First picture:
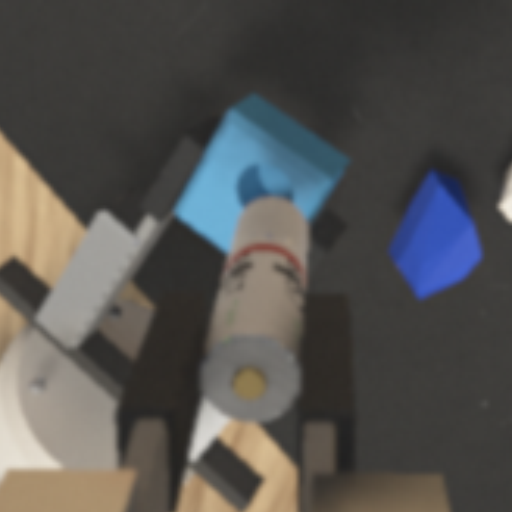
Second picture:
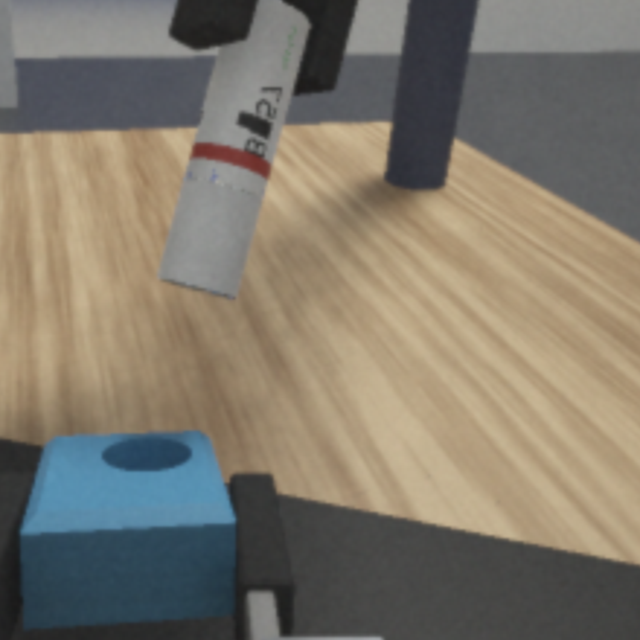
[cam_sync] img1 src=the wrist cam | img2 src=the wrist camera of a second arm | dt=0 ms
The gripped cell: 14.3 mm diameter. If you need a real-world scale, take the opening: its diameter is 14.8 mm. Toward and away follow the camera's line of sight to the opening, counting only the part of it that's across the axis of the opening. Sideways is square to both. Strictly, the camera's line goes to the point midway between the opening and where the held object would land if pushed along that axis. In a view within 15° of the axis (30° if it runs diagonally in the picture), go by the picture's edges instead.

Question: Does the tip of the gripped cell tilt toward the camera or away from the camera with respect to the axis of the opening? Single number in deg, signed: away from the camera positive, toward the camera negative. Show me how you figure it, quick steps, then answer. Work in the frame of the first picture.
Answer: Tip at x=272, y=229
50 mm back along its center line: x=250, y=380
If it were straight, that would be at x=137, y=369
The difference has a component of 61.3 px toward the camera
At about 5.41 px/mm, that's 61.3 / 5.41 = 11.3 mm
Its back end leans asin(11.3 / 50) = 13° that way, so its tip points away from the camera
Answer: 13
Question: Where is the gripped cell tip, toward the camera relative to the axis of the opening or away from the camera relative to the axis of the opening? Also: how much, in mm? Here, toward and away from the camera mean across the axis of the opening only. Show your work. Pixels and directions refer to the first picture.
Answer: The first picture: tip at x=272, y=229, opening at x=264, y=193
The second picture: tip at x=196, y=290, opening at x=147, y=453
Let g be the gap along the axis, d the offset away from the first picture's camera, and s the offset downward in the first picture
s ≈ 6.7 mm
In the first picture it looks 3.8 mm out along the axis: 0.53 g + 0.85 d - 0.03 s = 3.8
In the second picture it looks 27.2 mm out along the axis: 0.93 g - 0.36 d - 0.07 s = 27.2
Solving: g = 25.4 mm, d = -11.2 mm
Answer: 11.2 mm toward
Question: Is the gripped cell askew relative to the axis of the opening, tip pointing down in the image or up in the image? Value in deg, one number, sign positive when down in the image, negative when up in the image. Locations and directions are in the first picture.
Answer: -14
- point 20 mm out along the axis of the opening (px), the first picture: x=227, y=227
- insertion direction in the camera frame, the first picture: [0.34, -0.23, 0.91]
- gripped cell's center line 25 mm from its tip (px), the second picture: x=233, y=151
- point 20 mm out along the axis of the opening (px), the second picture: x=145, y=334
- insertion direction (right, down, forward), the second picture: [0.00, 0.99, 0.15]
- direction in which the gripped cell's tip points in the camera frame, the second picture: [-0.26, 0.96, -0.05]
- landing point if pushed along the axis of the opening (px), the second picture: x=196, y=431
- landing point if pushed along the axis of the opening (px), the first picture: x=315, y=184
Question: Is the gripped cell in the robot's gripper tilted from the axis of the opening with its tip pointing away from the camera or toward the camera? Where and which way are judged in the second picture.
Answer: toward
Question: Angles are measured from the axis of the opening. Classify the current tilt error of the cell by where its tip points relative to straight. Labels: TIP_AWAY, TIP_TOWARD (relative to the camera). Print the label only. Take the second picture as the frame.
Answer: TIP_TOWARD
